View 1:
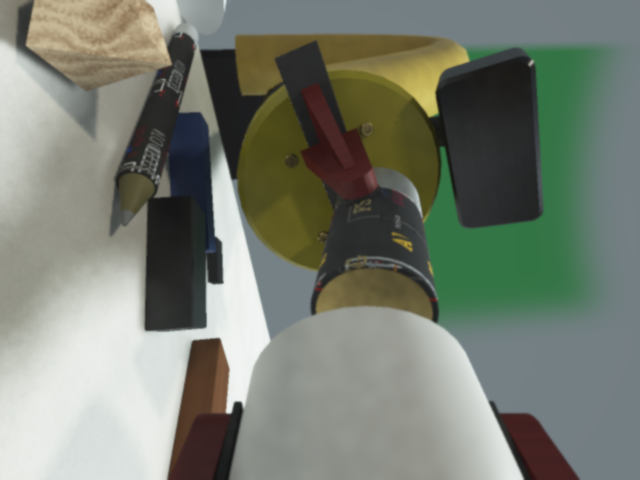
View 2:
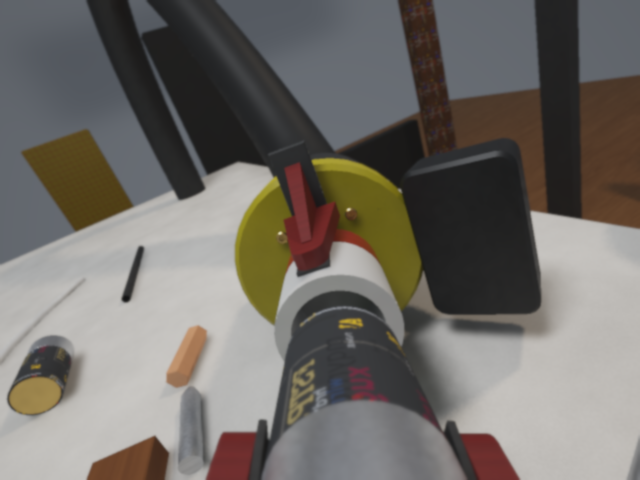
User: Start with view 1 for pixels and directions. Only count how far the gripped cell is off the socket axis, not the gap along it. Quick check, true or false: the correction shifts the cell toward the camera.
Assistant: False
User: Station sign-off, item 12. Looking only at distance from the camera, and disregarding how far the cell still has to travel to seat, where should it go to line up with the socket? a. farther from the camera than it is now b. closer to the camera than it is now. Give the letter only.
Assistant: a
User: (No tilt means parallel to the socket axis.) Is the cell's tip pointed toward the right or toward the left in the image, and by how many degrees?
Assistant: Toward the left, 9°
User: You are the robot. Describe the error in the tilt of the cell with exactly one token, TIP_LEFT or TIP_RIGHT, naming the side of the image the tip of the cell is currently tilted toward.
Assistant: TIP_LEFT
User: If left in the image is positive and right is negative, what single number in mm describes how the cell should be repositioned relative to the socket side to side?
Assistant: +4.4 mm
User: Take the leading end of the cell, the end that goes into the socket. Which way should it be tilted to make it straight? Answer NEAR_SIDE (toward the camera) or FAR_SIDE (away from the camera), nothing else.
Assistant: NEAR_SIDE
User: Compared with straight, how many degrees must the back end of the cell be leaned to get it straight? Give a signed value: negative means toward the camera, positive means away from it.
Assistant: +2°
